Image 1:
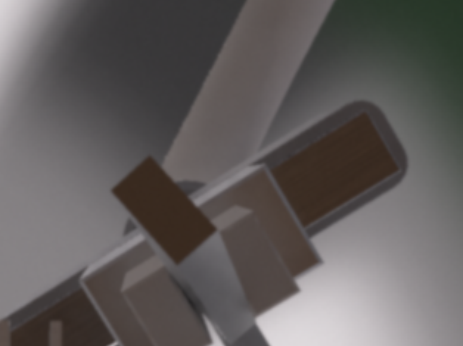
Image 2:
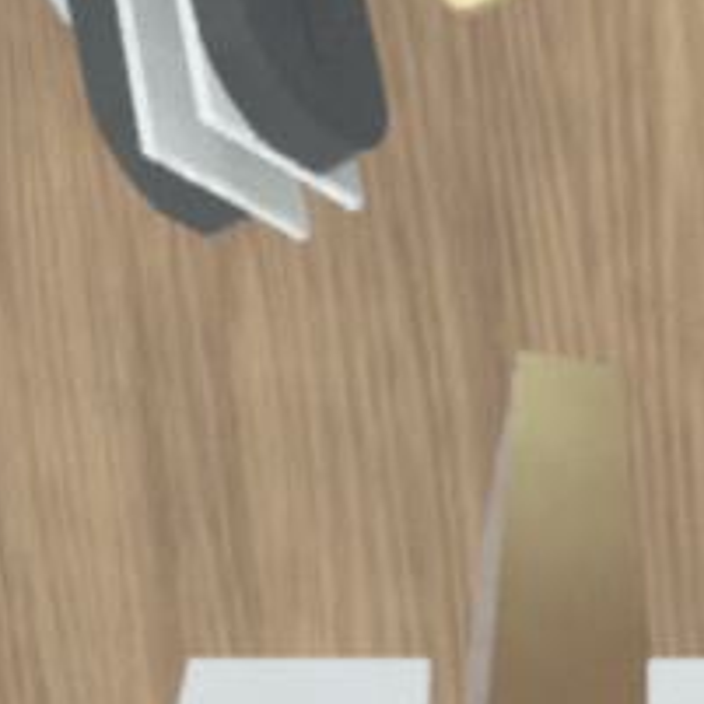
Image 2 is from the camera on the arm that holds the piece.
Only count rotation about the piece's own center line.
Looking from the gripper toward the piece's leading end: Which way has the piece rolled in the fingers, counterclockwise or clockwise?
Clockwise

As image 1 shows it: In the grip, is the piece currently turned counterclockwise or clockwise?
Counterclockwise

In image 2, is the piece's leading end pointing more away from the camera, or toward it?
Away

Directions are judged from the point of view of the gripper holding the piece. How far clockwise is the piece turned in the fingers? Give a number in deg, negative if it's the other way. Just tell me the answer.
10.3

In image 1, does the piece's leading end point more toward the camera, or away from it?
Toward
